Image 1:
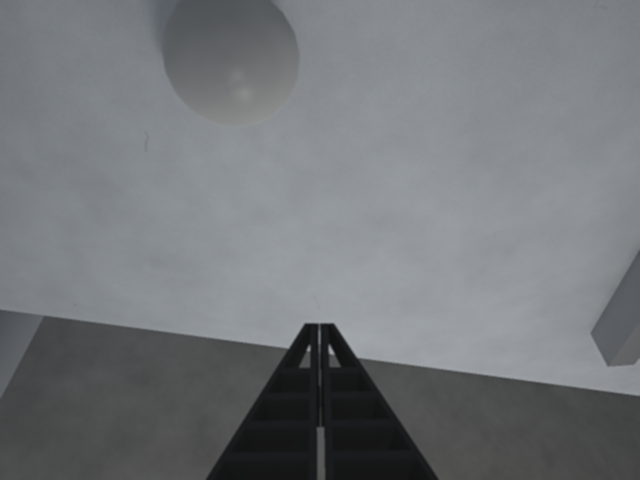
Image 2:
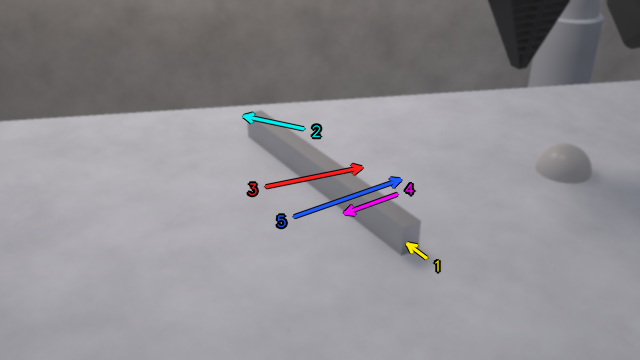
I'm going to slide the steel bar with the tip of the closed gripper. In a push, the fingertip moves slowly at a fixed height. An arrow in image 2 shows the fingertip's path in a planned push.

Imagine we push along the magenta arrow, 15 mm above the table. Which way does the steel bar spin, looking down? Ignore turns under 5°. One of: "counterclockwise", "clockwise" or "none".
clockwise
